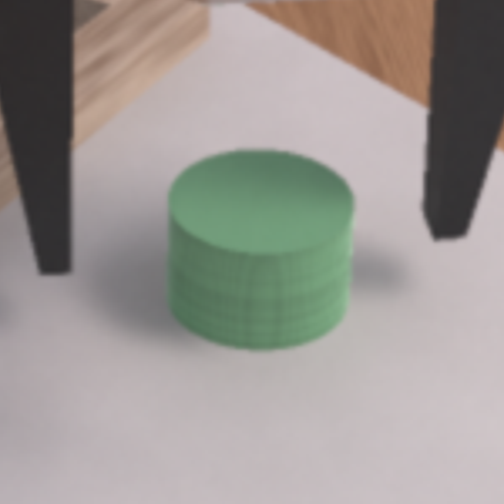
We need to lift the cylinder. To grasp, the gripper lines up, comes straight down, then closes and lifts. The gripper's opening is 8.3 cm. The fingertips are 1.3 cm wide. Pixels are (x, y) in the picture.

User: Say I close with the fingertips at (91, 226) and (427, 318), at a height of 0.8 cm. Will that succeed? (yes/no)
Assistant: yes
